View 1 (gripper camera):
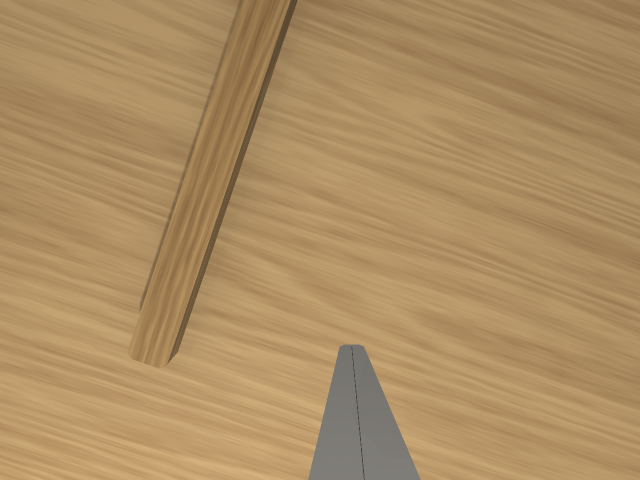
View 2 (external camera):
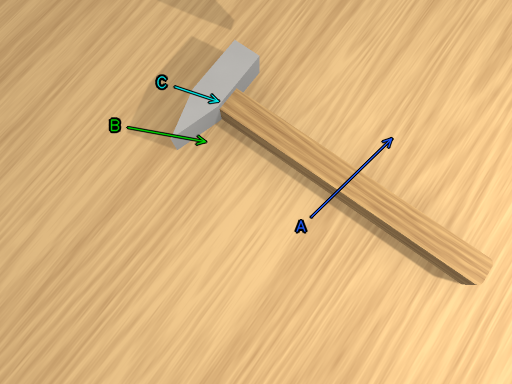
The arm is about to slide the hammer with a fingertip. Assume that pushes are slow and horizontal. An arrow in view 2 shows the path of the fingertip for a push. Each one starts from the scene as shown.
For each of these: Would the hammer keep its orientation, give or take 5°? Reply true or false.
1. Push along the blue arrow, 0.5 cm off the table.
false
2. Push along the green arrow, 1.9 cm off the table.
false
